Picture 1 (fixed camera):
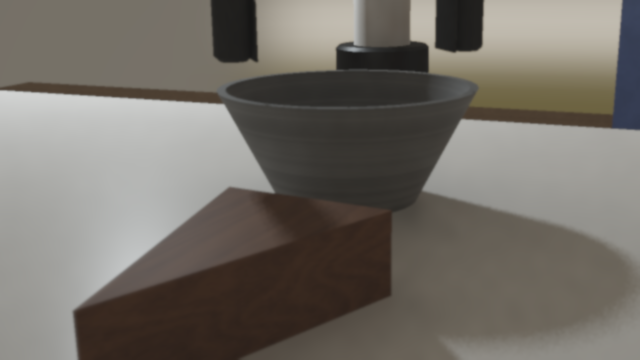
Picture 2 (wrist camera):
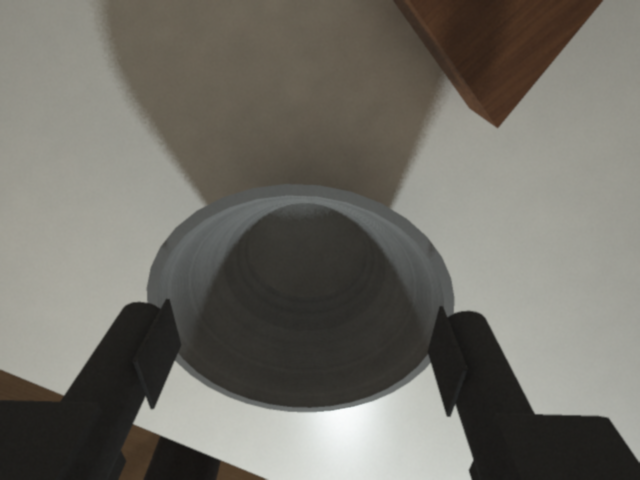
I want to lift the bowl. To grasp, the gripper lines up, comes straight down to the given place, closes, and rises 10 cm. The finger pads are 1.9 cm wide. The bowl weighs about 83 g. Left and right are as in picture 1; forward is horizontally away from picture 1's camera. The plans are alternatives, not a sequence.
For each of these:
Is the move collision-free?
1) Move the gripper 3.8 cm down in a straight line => No
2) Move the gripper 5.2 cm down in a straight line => No
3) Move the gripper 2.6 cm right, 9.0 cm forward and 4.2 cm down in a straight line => No
